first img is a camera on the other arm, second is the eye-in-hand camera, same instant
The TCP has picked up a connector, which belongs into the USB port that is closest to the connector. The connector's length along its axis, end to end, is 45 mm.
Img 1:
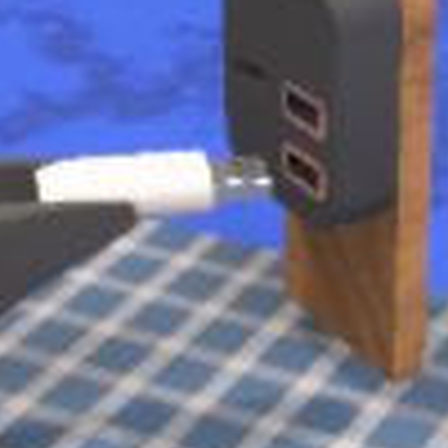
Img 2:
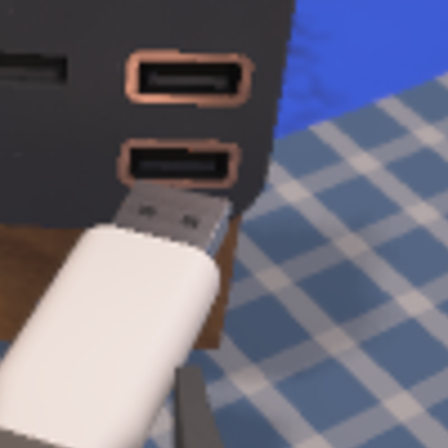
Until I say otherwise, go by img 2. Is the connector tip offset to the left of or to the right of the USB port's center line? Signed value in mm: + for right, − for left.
0
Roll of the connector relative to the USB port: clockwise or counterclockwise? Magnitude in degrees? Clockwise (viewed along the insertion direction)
2° counterclockwise
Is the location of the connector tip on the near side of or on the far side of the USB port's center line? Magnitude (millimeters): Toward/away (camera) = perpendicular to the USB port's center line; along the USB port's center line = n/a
1 mm to the near side
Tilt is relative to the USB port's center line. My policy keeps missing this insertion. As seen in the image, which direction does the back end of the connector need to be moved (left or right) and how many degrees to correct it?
Right, 20 degrees
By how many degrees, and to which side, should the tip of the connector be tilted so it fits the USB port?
20° to the left
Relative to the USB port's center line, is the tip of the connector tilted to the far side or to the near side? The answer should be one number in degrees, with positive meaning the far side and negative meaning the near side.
4
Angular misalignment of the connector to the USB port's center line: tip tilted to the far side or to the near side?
far side
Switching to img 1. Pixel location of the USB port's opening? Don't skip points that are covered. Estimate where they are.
(304, 171)
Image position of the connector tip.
(266, 177)
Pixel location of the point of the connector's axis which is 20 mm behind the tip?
(166, 185)
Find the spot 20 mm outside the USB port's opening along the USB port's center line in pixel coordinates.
(218, 196)
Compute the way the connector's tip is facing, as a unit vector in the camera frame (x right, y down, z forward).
[0.98, -0.09, 0.20]
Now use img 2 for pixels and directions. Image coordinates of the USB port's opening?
(178, 164)
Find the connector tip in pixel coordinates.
(182, 202)
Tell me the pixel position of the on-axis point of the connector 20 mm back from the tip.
(126, 306)
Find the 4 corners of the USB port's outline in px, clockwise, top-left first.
(130, 146), (231, 149), (226, 181), (127, 177)
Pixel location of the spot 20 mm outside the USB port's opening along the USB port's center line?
(186, 271)
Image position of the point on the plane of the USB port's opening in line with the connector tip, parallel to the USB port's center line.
(179, 157)
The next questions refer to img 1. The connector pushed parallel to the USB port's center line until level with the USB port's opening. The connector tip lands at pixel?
(304, 166)
